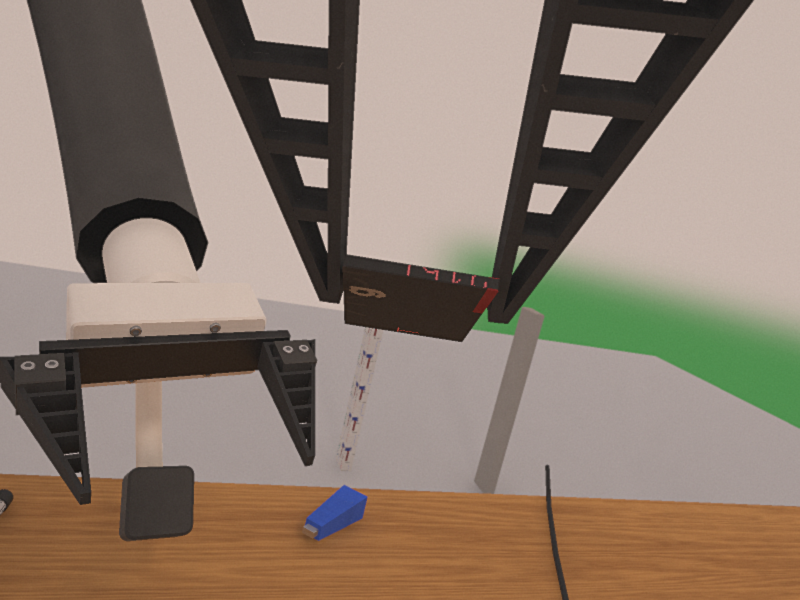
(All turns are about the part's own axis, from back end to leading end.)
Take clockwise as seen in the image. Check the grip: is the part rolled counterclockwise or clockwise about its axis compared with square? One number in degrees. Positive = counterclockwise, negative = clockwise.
-1

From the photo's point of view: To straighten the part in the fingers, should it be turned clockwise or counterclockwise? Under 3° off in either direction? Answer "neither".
neither

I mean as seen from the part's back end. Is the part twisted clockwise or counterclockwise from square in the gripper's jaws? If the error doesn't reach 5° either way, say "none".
none

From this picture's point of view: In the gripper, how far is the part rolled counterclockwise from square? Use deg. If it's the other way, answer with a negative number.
-1
